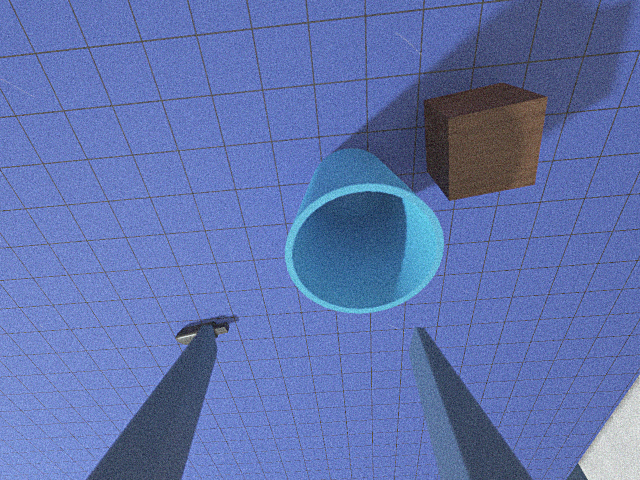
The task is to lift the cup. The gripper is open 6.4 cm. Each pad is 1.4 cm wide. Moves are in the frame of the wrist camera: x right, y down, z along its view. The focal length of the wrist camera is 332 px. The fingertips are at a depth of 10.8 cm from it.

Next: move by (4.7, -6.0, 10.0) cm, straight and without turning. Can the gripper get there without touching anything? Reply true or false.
false

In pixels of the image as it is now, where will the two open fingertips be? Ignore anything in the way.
(340, 194) and (442, 196)
